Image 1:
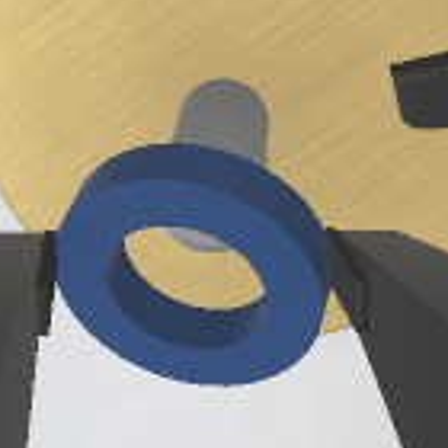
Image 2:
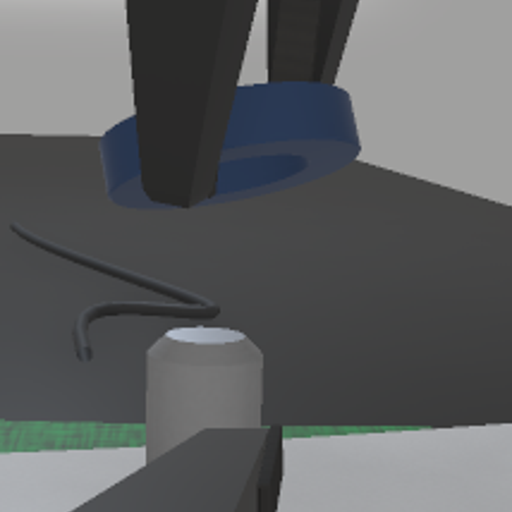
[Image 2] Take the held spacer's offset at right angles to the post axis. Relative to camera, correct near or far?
Far
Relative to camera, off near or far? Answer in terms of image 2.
Near
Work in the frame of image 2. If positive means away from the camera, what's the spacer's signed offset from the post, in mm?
-1.0 mm
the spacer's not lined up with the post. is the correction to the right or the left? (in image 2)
to the left
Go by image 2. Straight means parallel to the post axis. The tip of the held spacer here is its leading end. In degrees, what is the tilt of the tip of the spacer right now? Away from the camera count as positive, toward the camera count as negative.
-17°
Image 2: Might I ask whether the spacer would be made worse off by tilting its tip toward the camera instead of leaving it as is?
Yes
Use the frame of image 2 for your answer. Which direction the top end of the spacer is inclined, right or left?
It is inclined to the left.
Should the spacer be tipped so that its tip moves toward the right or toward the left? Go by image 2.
Its tip should move toward the left.
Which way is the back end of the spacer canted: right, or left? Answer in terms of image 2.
It's canted left.
